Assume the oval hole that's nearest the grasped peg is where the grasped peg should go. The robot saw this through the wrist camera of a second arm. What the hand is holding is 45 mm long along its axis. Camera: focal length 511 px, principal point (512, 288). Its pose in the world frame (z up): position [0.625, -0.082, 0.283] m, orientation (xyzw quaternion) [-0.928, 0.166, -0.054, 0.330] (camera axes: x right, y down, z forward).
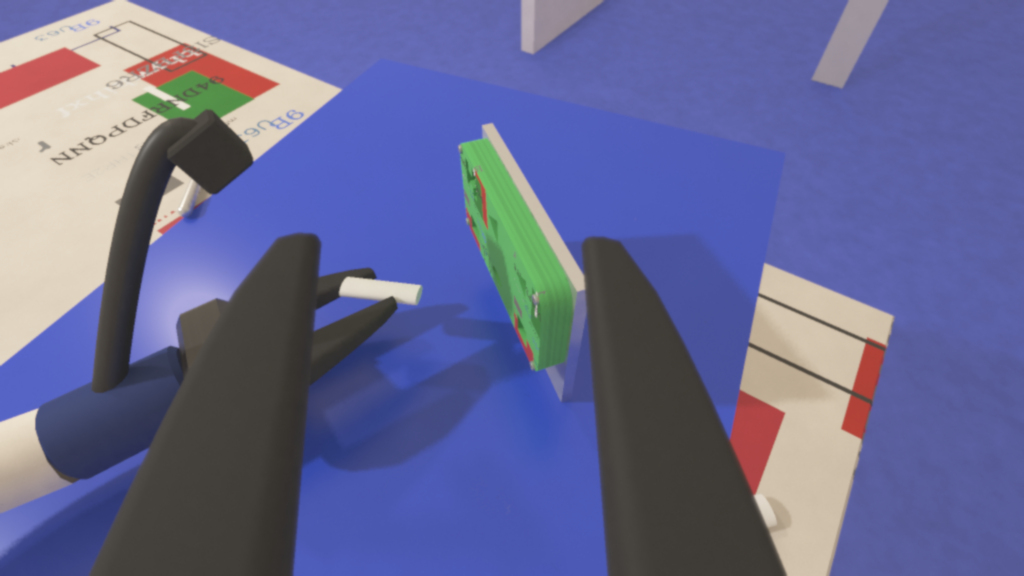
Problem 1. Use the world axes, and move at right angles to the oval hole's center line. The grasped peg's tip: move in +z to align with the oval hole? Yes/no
Yes
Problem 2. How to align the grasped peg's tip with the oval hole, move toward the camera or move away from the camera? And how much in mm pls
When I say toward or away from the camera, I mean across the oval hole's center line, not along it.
Hard to tell from this view: probably between 16 mm toward and 2 mm toward. A closer look or another angle would help.
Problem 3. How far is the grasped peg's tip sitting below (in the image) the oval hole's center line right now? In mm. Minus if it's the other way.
-1
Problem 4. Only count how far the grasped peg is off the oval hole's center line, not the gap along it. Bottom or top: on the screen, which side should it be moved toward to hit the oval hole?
bottom
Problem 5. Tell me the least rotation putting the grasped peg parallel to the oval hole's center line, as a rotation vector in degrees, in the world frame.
[0, -2, 27]
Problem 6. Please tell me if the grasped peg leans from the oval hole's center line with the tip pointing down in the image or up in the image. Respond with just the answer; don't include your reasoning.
Down
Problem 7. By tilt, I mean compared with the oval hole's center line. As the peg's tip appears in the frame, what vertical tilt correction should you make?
Tip tilted up
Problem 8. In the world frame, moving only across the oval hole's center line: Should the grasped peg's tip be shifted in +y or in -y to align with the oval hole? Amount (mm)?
-y, 5 mm
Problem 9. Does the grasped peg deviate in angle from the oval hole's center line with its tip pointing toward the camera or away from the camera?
Toward
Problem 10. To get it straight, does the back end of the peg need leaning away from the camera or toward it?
Toward the camera
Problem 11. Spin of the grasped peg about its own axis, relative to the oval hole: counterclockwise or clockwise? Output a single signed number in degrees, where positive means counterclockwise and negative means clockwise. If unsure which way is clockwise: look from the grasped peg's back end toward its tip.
13
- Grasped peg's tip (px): (418, 295)
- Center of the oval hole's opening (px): (496, 275)
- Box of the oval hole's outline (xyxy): [492, 265, 501, 286]
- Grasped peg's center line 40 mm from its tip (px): (353, 287)
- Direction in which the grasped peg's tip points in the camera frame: [0.99, 0.11, -0.06]
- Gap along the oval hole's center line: 47 mm
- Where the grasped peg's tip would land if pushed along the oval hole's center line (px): (494, 274)
